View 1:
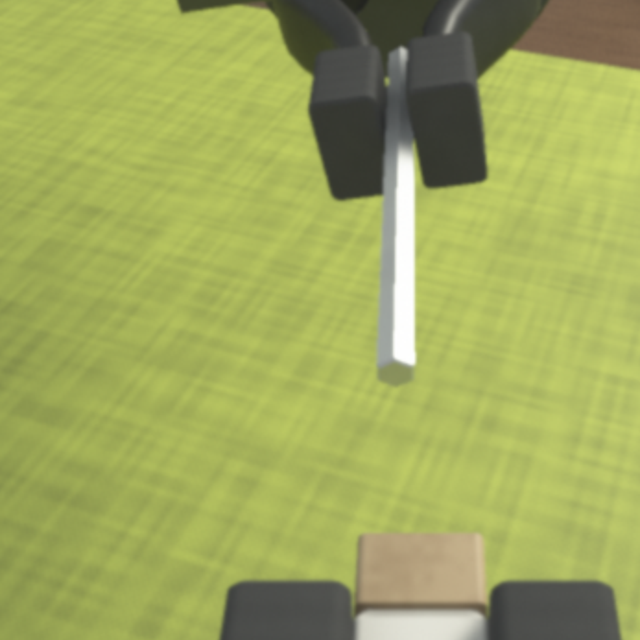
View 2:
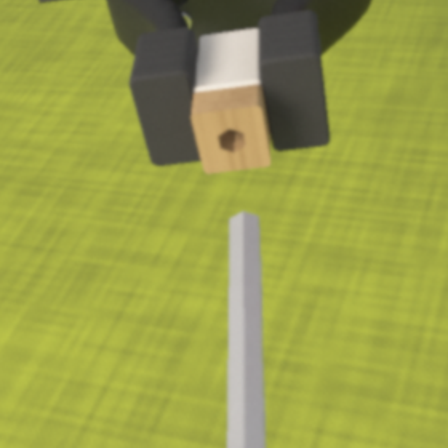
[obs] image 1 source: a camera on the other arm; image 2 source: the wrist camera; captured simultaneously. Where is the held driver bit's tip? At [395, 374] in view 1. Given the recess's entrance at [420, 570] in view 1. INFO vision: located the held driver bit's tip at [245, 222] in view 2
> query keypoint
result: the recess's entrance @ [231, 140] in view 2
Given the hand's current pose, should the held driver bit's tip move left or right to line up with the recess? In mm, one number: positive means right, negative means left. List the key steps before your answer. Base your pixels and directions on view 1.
Tip at [395, 374], recess at [420, 570]
Gap along the axis ≈ 22.1 mm
Pushed straight in, it lands at [390, 560]
Its miss has a component of 29.8 px left
Scale that way ≈ 11.12 px/mm
Offset = 29.8 / 11.12 = 2.7 mm
So: 2.7
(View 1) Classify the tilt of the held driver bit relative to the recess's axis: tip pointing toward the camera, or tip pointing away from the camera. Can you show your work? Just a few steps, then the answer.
Tip at [395, 374]
50 mm back along its center line: [399, 131]
If it were straight, that would be at [402, 114]
The difference has a component of 16.9 px away from the camera
At about 5.74 px/mm, that's 16.9 / 5.74 = 2.9 mm
Its tail end leans asin(2.9 / 50) = 3° that way, so its tip points toward the camera
So: Toward
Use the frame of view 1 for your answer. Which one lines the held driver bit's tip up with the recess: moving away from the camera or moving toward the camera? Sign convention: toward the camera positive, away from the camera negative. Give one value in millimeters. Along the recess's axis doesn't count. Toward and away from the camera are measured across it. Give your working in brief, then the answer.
View 1: tip at [395, 374], recess at [420, 570]
View 2: tip at [245, 222], recess at [231, 140]
Let g be the gap along the axis, d the offset away from view 1's camera, and s the offset to the right in view 1
s ≈ -2.7 mm
In view 1 it looks 19.7 mm out along the axis: 0.85 g - 0.52 d - 0.01 s = 19.7
In view 2 it looks 11.0 mm out along the axis: 0.57 g + 0.8 d + 0.18 s = 11.0
Solving: g = 22.2 mm, d = -1.5 mm
So: -1.5
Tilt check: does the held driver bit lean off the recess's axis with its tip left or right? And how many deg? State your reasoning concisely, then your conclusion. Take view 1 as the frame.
Tip at [395, 374]
50 mm back along its center line: [399, 131]
If it were straight, that would be at [402, 114]
The difference has a component of 2.1 px left
At about 6.87 px/mm, that's 2.1 / 6.87 = 0.3 mm
Its tail end leans asin(0.3 / 50) = 0° that way
So: 0°
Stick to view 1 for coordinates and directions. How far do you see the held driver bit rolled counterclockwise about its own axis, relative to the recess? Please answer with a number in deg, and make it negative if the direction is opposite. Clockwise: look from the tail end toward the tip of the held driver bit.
-2
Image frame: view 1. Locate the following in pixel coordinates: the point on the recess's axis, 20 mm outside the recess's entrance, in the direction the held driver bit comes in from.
[420, 399]
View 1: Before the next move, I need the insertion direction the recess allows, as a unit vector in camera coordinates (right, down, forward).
[0.00, 0.64, -0.77]
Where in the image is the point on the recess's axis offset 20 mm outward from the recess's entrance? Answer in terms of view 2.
[228, 222]
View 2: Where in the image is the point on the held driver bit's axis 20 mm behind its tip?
[246, 336]
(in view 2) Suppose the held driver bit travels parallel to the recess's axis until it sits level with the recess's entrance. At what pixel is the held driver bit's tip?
[246, 130]
